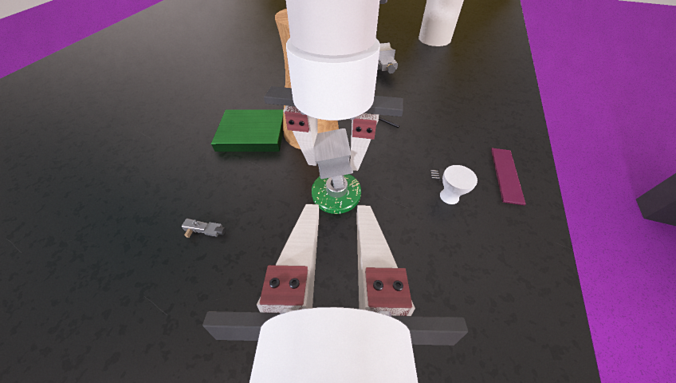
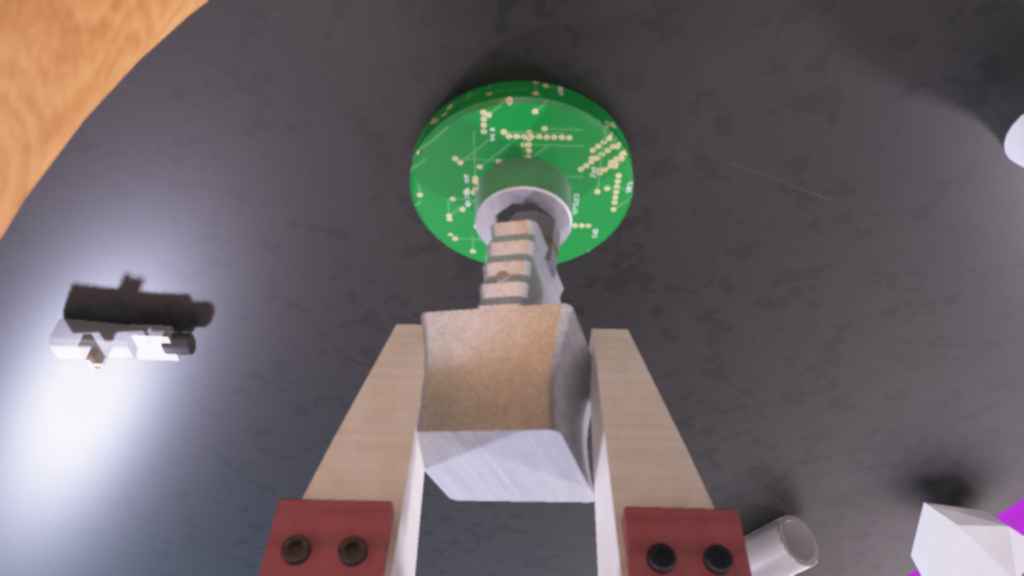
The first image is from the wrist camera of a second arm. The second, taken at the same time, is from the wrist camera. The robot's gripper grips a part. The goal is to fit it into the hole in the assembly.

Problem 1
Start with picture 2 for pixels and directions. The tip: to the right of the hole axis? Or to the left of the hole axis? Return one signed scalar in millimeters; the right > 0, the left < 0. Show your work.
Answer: Tip at (532, 227), hole at (523, 224)
Gap along the axis ≈ 1.1 mm
Pushed straight in, it lands at (532, 224)
Its miss has a component of 9.4 px to the right
Scale that way ≈ 4.32 px/mm
Offset = 9.4 / 4.32 = 2.2 mm
Answer: 2.2

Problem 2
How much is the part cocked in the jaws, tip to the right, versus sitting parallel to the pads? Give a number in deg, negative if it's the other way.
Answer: 6

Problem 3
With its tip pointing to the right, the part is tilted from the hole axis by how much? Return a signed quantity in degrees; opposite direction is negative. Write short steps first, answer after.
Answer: Tip at (532, 227)
50 mm back along its center line: (505, 425)
If it were straight, that would be at (533, 413)
The difference has a component of 28.0 px to the left
At about 5.28 px/mm, that's 28.0 / 5.28 = 5.3 mm
Its rear end leans asin(5.3 / 50) = 6° that way, so its tip points to the right
Answer: 6

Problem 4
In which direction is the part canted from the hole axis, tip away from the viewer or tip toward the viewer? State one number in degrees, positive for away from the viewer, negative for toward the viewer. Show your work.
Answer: Tip at (532, 227)
50 mm back along its center line: (505, 425)
If it were straight, that would be at (533, 413)
The difference has a component of 14.7 px away from the viewer
At about 2.84 px/mm, that's 14.7 / 2.84 = 5.2 mm
Its rear end leans asin(5.2 / 50) = 6° that way, so its tip points toward the viewer
Answer: -6

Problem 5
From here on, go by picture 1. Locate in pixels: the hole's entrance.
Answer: (336, 183)

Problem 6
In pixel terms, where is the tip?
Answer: (338, 182)

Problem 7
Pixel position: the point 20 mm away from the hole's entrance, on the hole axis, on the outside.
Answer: (336, 170)

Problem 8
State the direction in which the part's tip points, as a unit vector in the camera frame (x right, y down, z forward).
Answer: [0.12, 0.53, 0.84]

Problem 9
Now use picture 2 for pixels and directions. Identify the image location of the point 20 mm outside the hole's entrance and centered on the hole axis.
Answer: (522, 289)

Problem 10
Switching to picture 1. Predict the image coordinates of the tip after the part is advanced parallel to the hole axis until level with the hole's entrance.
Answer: (338, 183)
